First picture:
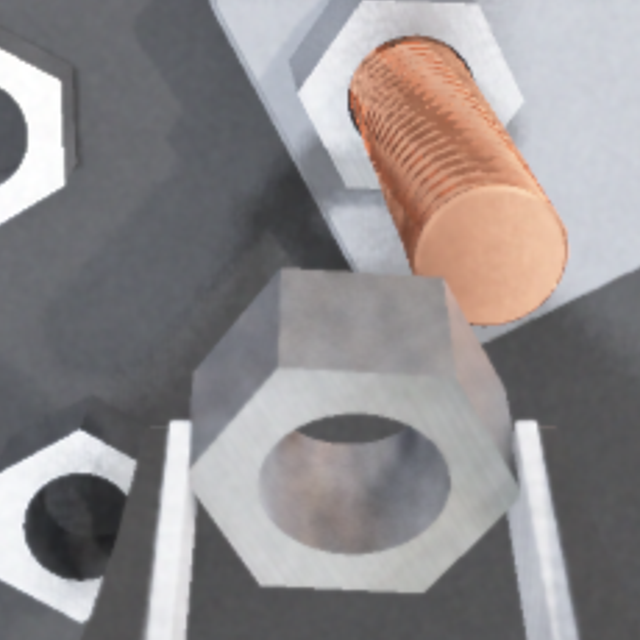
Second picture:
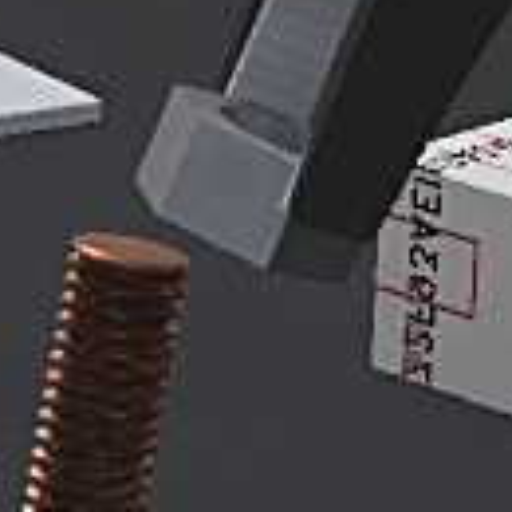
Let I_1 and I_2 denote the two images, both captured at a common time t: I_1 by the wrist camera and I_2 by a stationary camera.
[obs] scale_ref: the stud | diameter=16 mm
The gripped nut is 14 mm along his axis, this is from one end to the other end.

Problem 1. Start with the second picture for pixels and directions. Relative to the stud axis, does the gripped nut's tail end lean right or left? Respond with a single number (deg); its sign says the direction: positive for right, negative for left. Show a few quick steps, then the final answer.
Leading end at (238, 233)
10 mm back along its center line: (269, 161)
If it were straight, that would be at (252, 155)
The difference has a component of 17.6 px right
At about 8.09 px/mm, that's 17.6 / 8.09 = 2.2 mm
Its tail end leans asin(2.2 / 10) = 13° that way, so its leading end points left
Answer: 13
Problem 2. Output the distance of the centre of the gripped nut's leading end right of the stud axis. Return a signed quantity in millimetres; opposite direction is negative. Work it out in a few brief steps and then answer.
Leading end at (238, 233), stud at (131, 248)
Gap along the axis ≈ 6.7 mm
Pushed straight on, it lands at (228, 286)
Its miss has a component of 102.9 px right
Scale that way ≈ 7.96 px/mm
Offset = 102.9 / 7.96 = 12.9 mm
Answer: 12.9
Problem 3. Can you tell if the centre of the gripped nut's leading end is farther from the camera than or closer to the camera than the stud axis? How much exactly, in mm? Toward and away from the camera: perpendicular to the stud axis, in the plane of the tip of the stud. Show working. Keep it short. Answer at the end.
The second picture: leading end at (238, 233), stud at (131, 248)
The first picture: leading end at (349, 378), stud at (492, 258)
Let g be the gap along the axis, d the offset away from the second picture's camera, and s the offset to the right in the second picture
s ≈ 12.9 mm
In the second picture it looks 4.3 mm out along the axis: 0.98 g + 0.19 d = 4.3
In the first picture it looks -17.2 mm across the axis (right is positive): 0.71 d - 0.71 s = -17.2
Solving: g = 6.6 mm, d = -11.3 mm
Answer: closer, 11.3 mm
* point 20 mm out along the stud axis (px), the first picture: (544, 361)
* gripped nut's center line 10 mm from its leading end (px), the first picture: (352, 455)
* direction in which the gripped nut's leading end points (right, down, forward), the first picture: [0.00, -0.48, 0.88]
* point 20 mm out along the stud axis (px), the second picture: (158, 95)
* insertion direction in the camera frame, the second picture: [-0.17, 0.98, 0.05]
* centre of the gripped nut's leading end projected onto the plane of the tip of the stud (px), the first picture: (341, 343)
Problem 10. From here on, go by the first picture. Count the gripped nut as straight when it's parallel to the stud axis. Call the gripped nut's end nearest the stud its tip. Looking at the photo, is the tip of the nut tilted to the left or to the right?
To the right.
